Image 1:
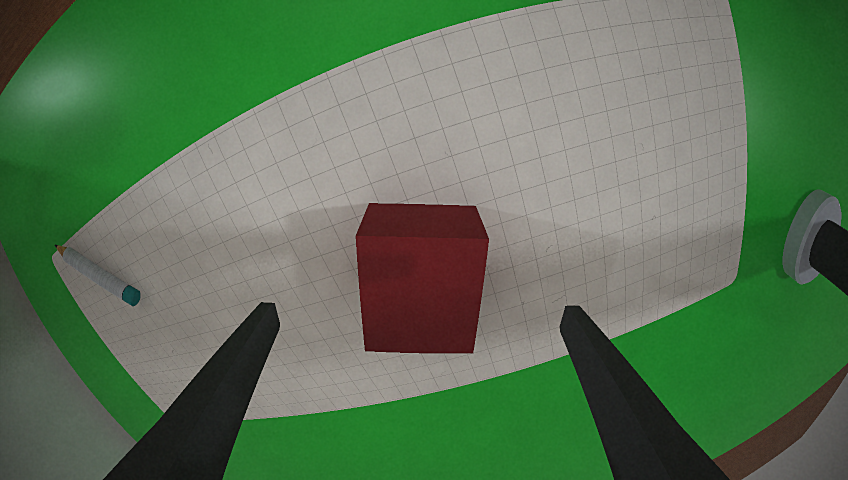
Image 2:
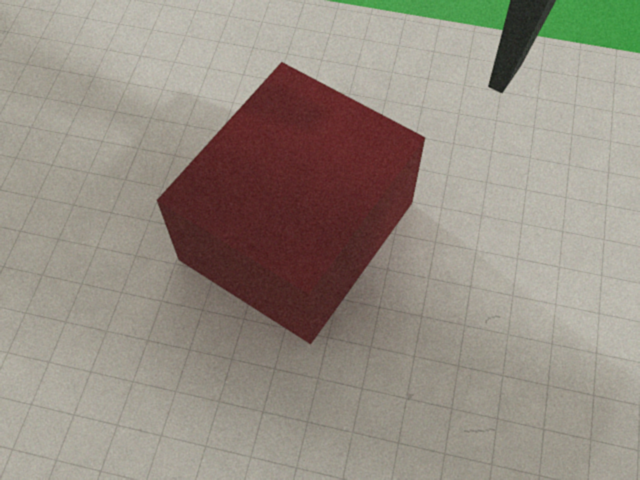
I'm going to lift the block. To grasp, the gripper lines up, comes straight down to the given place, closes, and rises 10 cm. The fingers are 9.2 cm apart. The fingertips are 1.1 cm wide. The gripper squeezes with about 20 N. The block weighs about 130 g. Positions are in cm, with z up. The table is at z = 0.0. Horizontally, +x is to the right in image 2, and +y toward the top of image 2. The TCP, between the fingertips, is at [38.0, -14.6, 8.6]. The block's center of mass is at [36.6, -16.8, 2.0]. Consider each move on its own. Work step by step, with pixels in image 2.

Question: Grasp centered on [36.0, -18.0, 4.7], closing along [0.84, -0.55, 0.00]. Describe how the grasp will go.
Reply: Open fingertips: [148, 121] and [407, 267]
Their height above the table: 4.7 cm
Way in: clear.
Between the pads: nothing. They close 0.6 cm short of it.
Answer: The fingers miss it, and close on air.

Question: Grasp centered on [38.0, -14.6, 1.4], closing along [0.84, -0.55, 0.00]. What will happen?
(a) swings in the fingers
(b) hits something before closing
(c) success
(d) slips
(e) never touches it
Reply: Open fingertips: [232, 99] and [453, 218]
Their height above the table: 1.4 cm
Way in: clear.
The fingers overlap it by 2.6 cm from their tips.
Width at the pads: 5.5 cm
Once gripped, the pads press on it head-on.
Weight: about 130 g
Center of mass: [296, 201], 2.6 cm horizontally from the middle of where it's gripped
The pads can hold that.
Answer: c

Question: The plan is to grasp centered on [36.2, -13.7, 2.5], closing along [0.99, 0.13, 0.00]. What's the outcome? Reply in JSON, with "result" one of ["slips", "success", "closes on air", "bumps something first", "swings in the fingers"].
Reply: Open fingertips: [152, 131] and [418, 103]
Their height above the table: 2.5 cm
Way in: clear.
The fingers overlap it by 1.5 cm from their tips.
They meet a corner or a slope.
That's too steep for friction to hold.
Answer: {"result": "slips"}
